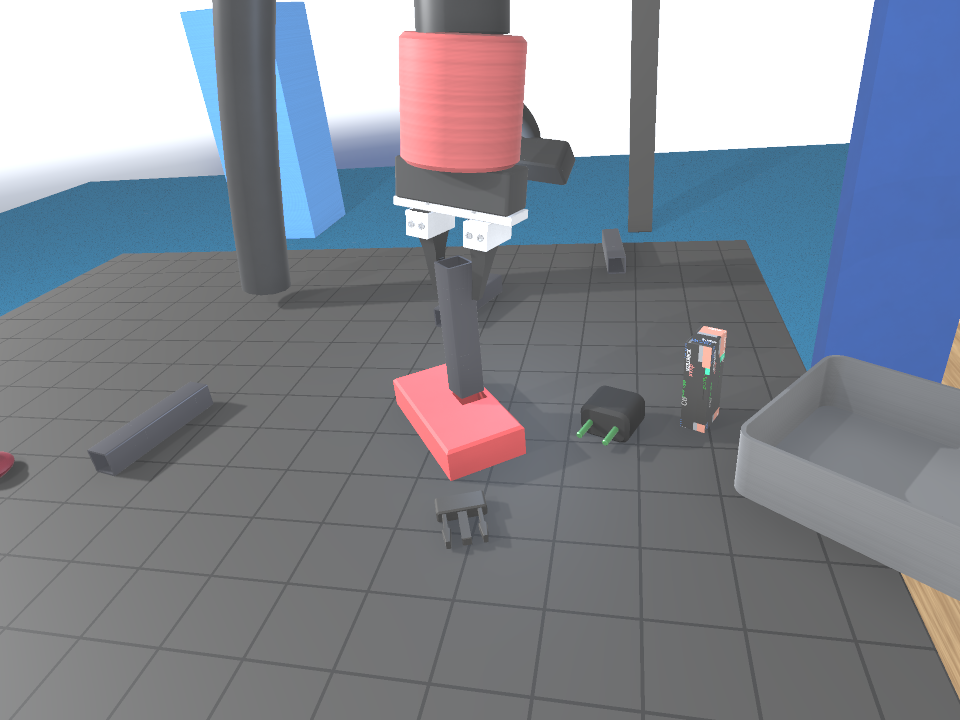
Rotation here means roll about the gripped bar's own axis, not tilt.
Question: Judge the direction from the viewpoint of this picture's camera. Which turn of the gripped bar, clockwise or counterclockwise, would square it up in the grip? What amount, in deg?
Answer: Counterclockwise, 29°
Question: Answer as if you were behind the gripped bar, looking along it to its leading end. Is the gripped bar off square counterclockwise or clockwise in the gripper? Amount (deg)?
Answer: Clockwise, 29°
